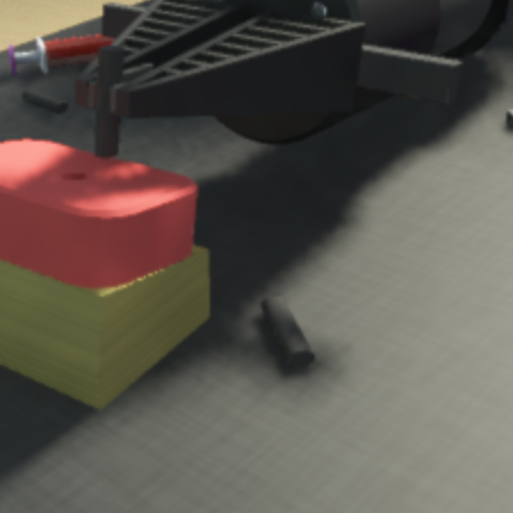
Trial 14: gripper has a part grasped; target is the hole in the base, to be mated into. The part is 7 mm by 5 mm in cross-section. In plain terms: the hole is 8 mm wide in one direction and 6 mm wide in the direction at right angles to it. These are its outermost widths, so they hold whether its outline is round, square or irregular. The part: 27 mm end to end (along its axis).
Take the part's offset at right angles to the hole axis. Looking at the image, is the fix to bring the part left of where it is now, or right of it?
The fix is to bring it left.

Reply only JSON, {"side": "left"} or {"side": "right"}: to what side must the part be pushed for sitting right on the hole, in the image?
{"side": "left"}

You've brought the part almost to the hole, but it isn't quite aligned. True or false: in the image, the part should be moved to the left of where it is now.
True
